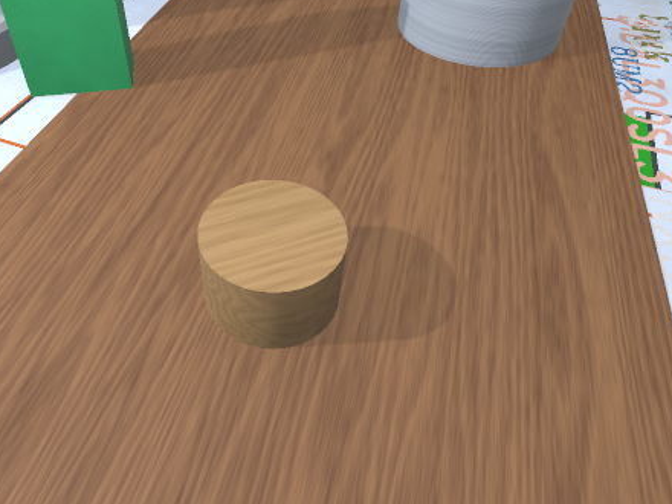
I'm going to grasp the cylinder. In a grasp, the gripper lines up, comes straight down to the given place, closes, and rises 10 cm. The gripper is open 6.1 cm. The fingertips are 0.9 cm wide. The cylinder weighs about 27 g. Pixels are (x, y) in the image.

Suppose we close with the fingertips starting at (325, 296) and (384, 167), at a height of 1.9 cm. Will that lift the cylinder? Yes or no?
No
